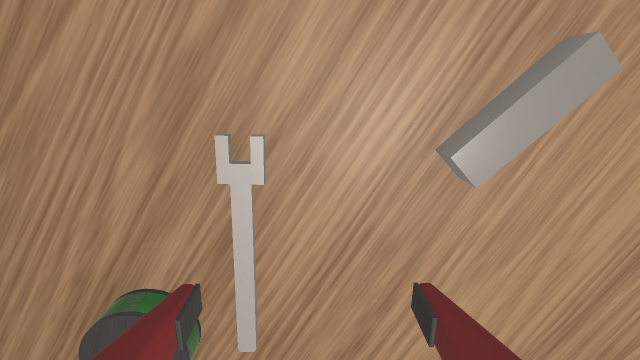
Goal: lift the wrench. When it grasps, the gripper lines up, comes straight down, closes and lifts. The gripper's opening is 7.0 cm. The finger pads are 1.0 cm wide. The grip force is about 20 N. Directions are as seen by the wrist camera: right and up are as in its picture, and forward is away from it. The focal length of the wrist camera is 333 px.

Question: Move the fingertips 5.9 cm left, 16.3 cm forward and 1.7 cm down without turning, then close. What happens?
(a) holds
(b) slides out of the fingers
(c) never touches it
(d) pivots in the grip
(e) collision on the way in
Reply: a

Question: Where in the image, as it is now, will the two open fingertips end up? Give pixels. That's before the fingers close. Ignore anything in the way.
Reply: (200, 247) and (286, 247)

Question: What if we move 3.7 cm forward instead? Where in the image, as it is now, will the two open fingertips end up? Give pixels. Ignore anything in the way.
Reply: (231, 266) and (389, 265)

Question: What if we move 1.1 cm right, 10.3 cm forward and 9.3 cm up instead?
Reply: (276, 94) and (385, 95)
